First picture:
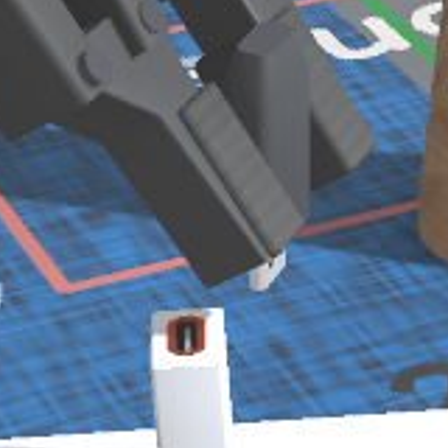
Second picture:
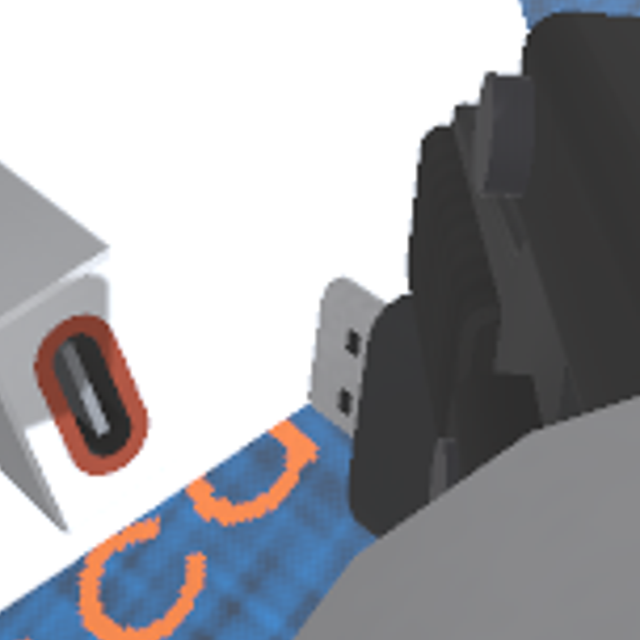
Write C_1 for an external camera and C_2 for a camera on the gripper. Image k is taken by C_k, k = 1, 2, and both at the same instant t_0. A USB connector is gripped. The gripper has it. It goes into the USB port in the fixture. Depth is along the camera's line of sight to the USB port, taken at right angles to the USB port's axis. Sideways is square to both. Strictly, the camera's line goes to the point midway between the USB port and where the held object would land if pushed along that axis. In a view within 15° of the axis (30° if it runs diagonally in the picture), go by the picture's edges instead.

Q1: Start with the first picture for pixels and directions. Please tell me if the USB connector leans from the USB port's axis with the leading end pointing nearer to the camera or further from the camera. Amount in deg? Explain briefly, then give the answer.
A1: If it were straight, the USB connector would be seen about 62° from end-on
It's seen about 57° from end-on
Its back end leans 62 - 57 = 5° nearer to the camera, so its leading end points further from the camera
=> further, 5°

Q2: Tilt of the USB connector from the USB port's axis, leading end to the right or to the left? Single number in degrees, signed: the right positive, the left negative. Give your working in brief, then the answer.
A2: Leading end at (267, 276)
30 mm back along its center line: (266, 84)
If it were straight, that would be at (252, 75)
The difference has a component of 12.2 px to the right
At about 7.64 px/mm, that's 12.2 / 7.64 = 1.6 mm
Its back end leans asin(1.6 / 30) = 3° that way, so its leading end points to the left
=> -3

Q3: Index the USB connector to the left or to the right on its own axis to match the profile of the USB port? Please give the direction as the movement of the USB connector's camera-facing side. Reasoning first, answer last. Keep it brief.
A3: Across its leading end, its midline runs from (259, 274) to (276, 278)
Matched to the USB port, that would run from (258, 276) to (276, 276)
So it's rolled about 25° to the left
=> right
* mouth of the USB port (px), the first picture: (186, 335)
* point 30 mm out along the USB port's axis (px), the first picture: (169, 138)
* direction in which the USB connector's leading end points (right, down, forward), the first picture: [-0.04, 0.84, 0.55]
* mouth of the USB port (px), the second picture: (92, 395)
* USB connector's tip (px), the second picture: (328, 341)
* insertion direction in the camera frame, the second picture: [-0.43, -0.27, 0.86]
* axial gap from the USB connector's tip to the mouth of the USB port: 8.1 mm
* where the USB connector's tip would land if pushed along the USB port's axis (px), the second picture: (250, 284)
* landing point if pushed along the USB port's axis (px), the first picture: (271, 328)
